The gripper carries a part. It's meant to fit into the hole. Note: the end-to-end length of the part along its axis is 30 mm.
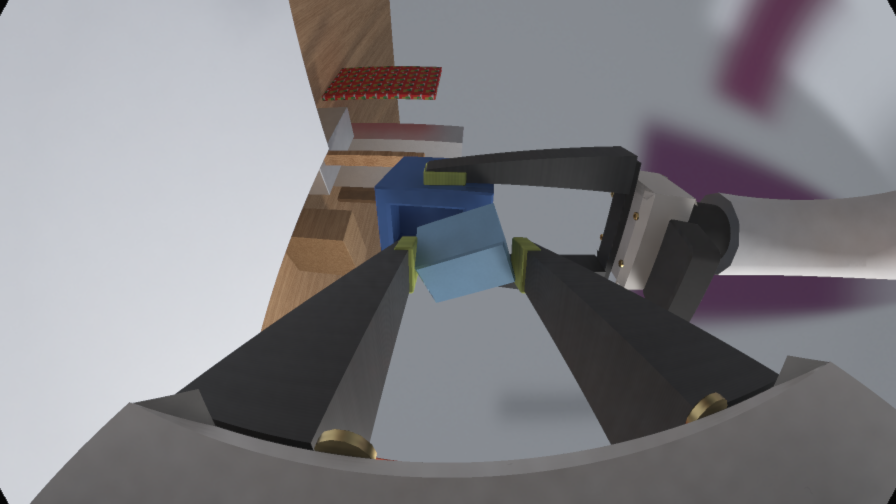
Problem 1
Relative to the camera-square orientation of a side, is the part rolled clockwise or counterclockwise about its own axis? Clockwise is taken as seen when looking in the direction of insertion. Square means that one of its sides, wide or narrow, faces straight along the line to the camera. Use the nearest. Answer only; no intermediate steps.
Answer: Counterclockwise
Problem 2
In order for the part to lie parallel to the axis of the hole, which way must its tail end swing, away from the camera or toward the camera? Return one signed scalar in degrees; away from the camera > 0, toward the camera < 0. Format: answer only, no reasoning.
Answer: -5.3
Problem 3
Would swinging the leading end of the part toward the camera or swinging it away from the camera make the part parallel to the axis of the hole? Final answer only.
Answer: Away
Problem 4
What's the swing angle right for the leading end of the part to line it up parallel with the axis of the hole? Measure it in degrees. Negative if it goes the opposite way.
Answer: 11.4
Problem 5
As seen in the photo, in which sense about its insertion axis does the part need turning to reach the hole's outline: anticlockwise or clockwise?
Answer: clockwise
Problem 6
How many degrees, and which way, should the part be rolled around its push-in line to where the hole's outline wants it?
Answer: 20.7° clockwise.
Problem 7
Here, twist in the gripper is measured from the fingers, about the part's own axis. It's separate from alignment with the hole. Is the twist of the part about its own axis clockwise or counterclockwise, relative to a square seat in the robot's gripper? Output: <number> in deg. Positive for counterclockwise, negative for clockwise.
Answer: 21.1
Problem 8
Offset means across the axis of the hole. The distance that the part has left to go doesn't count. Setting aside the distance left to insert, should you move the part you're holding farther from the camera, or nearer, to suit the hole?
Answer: Farther
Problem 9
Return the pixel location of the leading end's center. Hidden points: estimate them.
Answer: [462, 233]
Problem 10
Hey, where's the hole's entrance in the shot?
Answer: [425, 230]
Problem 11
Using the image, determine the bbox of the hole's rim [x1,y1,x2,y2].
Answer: [389, 206, 462, 253]
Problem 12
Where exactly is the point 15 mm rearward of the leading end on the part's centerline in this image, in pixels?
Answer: [464, 253]
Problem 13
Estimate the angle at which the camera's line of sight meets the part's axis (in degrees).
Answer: 37.6
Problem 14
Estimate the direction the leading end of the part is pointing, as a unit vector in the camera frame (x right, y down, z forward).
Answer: [-0.02, -0.65, 0.76]
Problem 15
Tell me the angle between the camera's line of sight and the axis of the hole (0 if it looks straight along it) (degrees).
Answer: 31.1
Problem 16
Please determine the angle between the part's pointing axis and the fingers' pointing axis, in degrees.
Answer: 26.8
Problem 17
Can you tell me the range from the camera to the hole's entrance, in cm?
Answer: 17.4 cm
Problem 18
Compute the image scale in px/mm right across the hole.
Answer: 1.8
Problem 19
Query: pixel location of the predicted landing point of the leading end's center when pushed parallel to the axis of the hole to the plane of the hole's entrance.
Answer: [465, 220]
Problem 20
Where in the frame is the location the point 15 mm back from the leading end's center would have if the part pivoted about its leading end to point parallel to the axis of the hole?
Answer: [459, 249]
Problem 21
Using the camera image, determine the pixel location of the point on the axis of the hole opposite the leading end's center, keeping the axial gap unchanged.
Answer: [420, 242]
